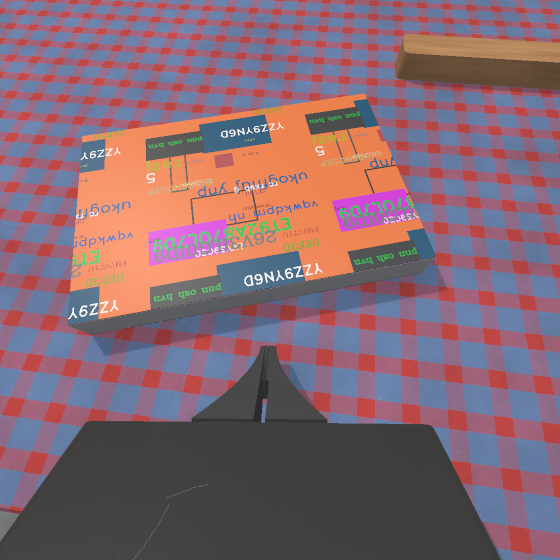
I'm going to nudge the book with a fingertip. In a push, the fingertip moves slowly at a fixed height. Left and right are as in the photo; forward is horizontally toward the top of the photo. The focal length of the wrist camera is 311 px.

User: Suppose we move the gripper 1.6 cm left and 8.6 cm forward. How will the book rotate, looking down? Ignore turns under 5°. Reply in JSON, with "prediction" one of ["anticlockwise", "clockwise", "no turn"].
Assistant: {"prediction": "no turn"}

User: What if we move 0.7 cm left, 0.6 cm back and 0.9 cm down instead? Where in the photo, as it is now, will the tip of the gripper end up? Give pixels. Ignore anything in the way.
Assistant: (257, 366)

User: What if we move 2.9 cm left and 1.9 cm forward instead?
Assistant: (220, 322)
